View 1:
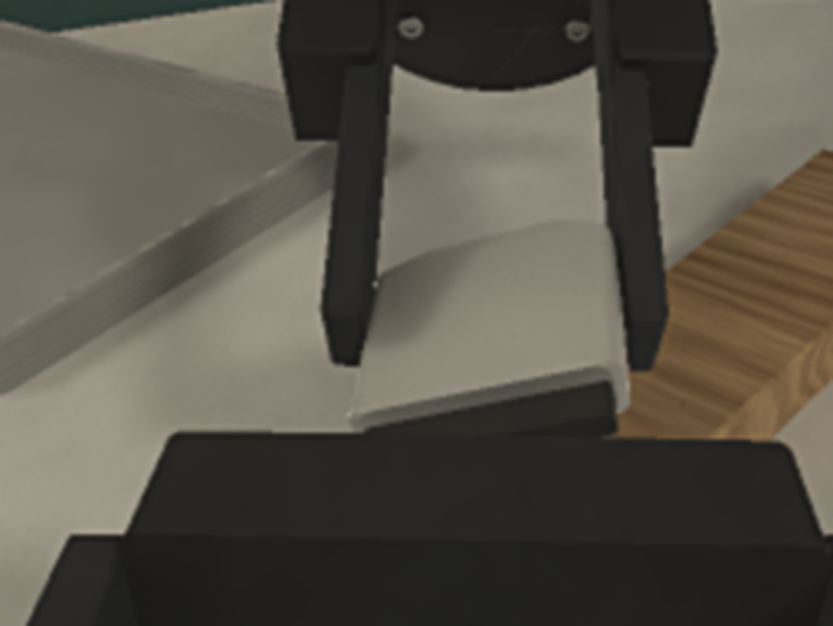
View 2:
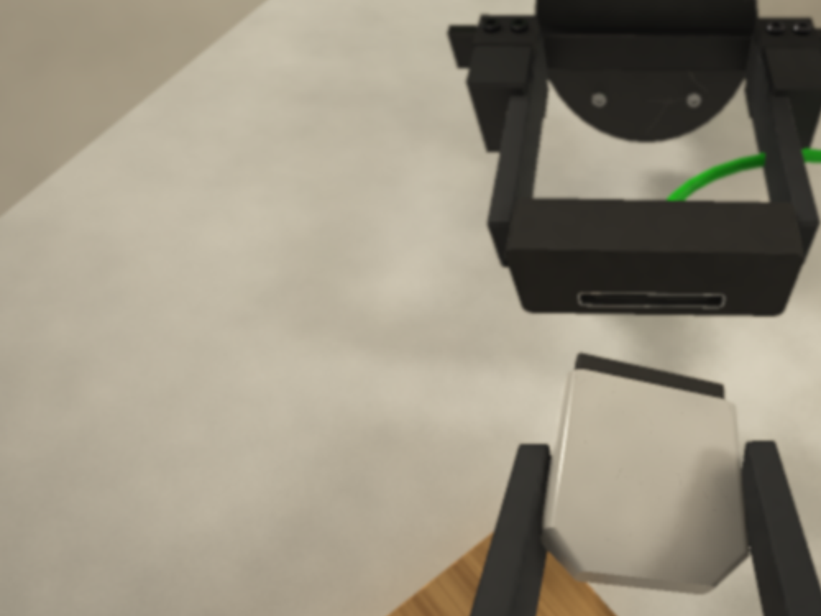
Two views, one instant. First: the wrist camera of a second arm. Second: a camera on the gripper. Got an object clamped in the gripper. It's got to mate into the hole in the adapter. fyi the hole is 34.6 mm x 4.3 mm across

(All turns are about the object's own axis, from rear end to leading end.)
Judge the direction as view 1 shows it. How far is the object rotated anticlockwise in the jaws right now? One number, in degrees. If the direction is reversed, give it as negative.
18

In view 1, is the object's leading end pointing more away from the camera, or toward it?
Toward

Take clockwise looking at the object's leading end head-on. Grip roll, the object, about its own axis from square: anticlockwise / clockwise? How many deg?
Anticlockwise, 18 degrees

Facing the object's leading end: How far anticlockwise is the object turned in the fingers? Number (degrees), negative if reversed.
18

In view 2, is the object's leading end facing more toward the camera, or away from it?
Away
